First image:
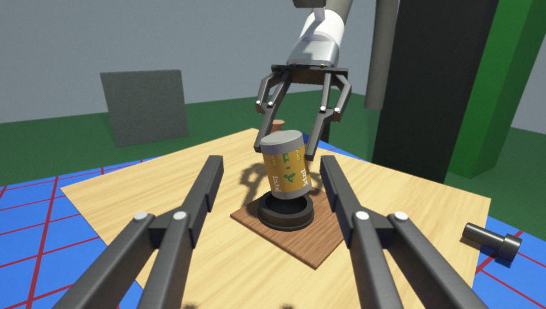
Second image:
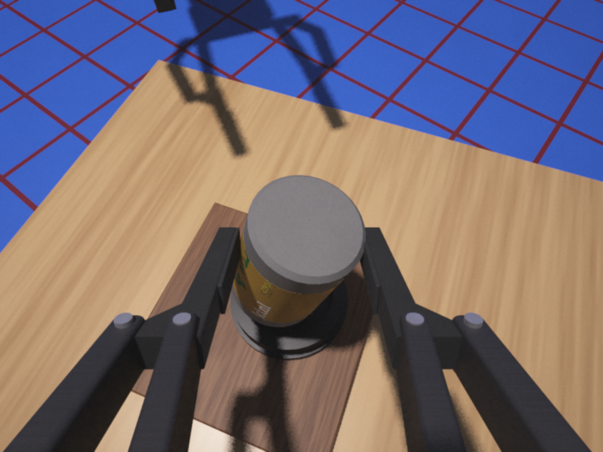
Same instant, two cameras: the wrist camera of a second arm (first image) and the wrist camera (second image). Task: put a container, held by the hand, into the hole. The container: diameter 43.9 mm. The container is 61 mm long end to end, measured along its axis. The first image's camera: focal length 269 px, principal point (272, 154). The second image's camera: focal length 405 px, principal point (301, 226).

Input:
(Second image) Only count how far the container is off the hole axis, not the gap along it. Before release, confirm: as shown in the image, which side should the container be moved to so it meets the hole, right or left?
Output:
Right
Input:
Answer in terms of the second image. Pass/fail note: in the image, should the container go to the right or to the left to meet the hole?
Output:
To the right
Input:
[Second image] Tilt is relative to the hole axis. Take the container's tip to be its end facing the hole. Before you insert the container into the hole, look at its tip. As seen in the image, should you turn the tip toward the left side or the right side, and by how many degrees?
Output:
The right side, 14.2 degrees
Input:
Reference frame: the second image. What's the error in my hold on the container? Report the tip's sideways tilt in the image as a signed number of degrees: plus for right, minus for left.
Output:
-14.2°
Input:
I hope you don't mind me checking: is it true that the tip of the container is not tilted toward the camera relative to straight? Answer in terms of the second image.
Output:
Yes
